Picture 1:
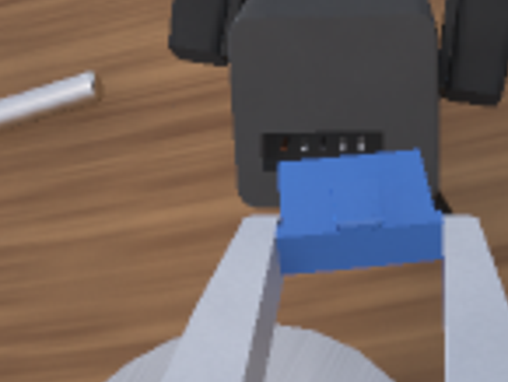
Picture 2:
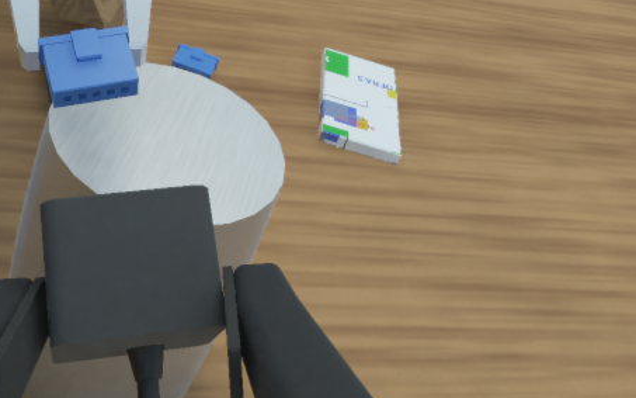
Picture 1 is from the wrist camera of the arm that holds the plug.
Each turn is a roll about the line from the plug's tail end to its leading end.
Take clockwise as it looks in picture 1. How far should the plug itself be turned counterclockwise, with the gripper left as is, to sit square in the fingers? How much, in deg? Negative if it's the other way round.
0
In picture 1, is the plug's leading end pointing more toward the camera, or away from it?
away
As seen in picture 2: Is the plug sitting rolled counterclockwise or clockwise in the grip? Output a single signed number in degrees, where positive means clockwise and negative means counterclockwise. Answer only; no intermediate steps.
0
